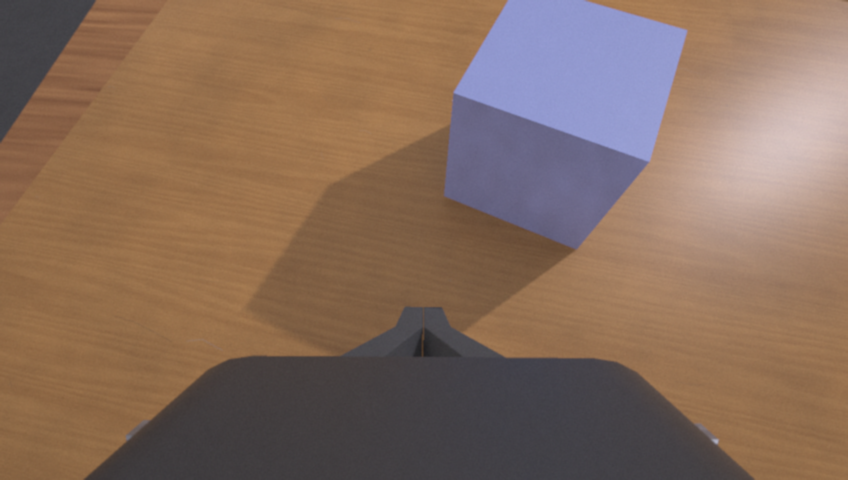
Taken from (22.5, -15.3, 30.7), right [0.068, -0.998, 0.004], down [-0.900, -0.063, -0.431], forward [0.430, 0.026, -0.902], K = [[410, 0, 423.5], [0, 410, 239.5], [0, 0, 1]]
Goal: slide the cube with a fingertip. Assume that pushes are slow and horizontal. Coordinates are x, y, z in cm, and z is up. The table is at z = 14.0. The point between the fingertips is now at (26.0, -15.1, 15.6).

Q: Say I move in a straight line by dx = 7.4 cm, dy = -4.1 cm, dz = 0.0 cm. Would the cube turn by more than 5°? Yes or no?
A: No
